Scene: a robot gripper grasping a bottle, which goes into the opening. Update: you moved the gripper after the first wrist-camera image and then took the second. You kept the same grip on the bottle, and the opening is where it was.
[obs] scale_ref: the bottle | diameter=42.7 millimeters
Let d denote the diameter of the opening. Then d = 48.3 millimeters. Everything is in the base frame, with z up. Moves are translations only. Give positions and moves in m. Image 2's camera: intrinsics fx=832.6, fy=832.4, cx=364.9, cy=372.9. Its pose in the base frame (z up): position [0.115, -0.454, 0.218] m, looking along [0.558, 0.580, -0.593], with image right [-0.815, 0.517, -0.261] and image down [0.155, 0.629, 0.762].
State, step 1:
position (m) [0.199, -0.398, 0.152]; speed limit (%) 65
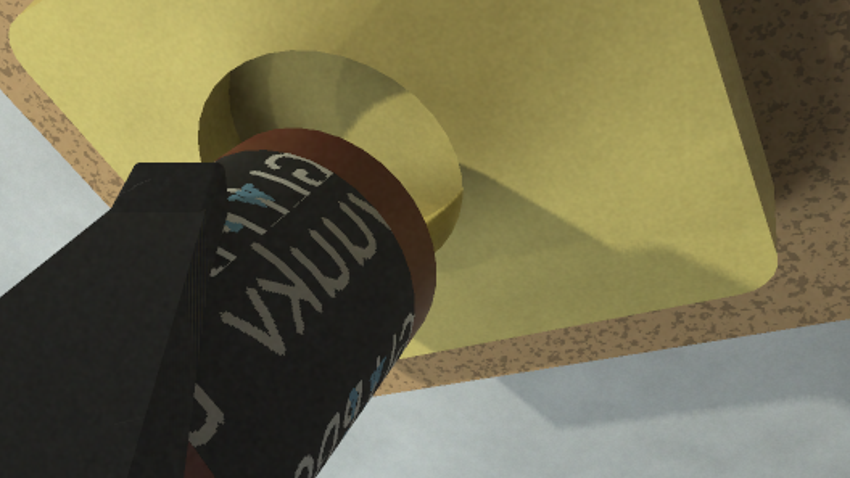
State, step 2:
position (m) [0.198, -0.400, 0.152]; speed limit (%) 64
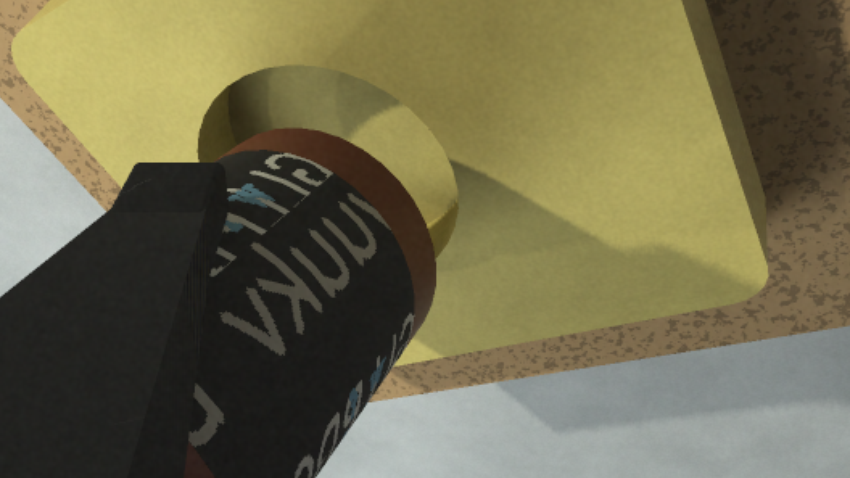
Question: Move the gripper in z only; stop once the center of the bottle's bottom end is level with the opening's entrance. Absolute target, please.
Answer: [0.198, -0.400, 0.138]
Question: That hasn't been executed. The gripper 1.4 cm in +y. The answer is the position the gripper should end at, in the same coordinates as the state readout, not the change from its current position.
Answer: [0.198, -0.386, 0.152]
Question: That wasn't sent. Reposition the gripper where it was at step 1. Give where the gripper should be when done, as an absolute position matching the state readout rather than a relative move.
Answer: [0.199, -0.398, 0.152]
